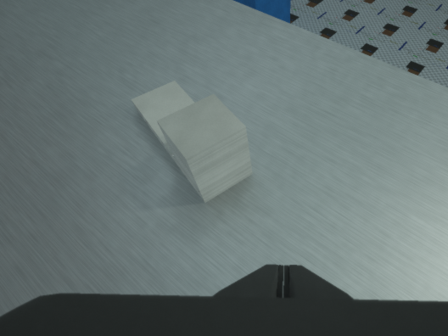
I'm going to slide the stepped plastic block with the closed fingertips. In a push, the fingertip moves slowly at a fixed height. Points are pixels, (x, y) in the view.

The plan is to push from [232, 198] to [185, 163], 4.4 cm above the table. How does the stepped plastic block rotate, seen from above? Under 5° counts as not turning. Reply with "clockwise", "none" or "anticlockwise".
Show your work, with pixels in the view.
In the view, it goes mostly left.
The center of mass is at [197, 139]. Projected to the push's height, it's at [190, 120].
The push's line passes below the center of mass.
Pushing left, below the center of mass, turns it clockwise.
Answer: clockwise
